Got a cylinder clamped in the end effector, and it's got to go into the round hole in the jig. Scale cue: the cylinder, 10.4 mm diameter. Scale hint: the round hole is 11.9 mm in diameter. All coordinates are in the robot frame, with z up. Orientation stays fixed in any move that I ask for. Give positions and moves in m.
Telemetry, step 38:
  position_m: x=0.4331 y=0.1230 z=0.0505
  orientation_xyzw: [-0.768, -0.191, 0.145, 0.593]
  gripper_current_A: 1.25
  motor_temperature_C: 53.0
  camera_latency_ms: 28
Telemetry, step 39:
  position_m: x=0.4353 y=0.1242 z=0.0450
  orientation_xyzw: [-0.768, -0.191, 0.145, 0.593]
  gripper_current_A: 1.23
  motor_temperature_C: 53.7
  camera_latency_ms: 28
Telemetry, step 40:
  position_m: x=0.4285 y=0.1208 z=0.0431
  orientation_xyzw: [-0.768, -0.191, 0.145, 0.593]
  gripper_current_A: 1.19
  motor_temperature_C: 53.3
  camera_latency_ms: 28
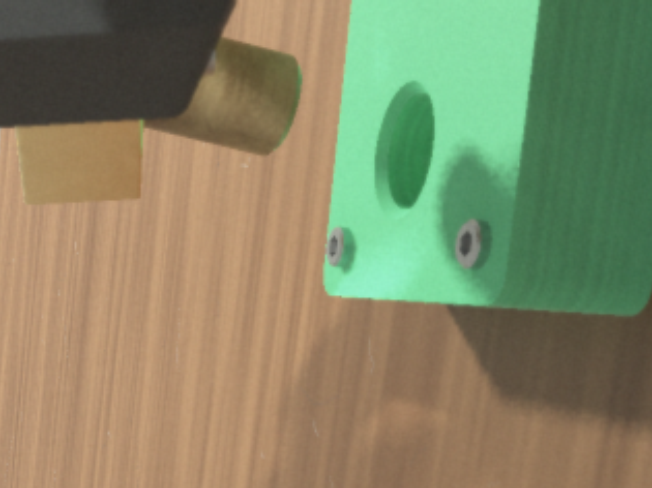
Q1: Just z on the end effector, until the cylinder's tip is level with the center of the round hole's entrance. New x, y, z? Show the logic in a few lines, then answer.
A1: Now at x=0.4285 y=0.1208 z=0.0431
Move by x=0.0000 y=0.0000 z=-0.0131
x: 0.4285 + 0.0000 = 0.4285
y: 0.1208 + 0.0000 = 0.1208
z: 0.0431 - 0.0131 = 0.0300
Final answer: x=0.4285 y=0.1208 z=0.0300
